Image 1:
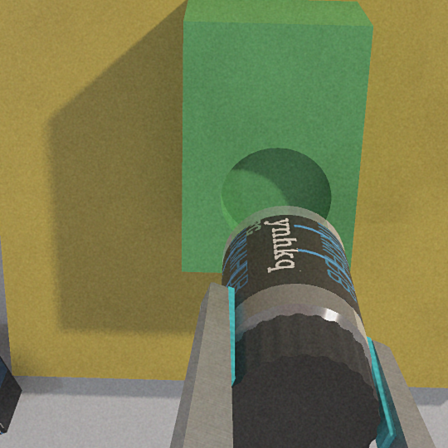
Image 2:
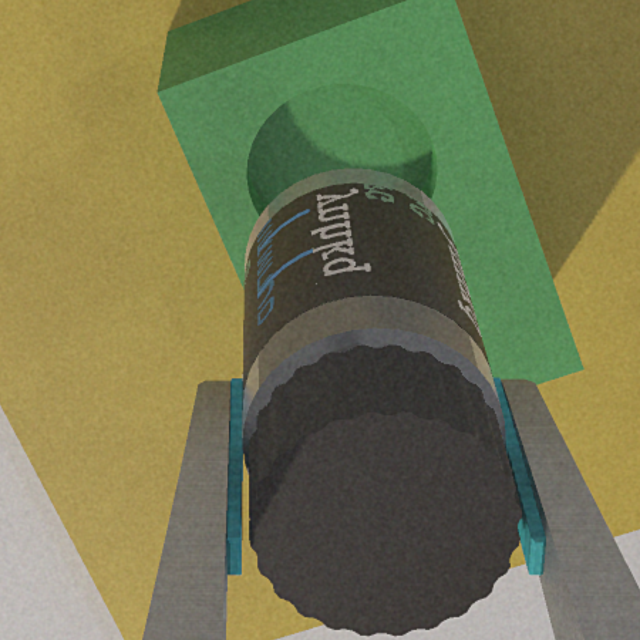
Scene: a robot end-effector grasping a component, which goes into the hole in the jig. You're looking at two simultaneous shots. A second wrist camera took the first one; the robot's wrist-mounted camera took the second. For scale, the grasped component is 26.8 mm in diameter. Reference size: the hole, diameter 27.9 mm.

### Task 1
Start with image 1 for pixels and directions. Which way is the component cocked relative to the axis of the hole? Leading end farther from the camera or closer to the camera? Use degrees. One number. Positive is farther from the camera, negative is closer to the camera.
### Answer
0.0
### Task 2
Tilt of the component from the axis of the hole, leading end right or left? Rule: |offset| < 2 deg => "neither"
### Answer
neither
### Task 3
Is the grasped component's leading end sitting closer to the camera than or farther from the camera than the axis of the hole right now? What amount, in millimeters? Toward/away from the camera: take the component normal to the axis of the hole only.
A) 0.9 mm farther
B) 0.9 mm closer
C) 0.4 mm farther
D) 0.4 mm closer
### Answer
A
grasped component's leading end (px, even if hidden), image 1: (283, 256)
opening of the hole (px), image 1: (275, 199)
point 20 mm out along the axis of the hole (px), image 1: (279, 235)
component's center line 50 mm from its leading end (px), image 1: (299, 397)
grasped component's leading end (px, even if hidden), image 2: (349, 258)
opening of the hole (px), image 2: (341, 173)
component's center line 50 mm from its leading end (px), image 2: (379, 490)
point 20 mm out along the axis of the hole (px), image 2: (349, 232)
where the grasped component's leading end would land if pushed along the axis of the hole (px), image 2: (337, 169)
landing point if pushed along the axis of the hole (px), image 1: (276, 202)
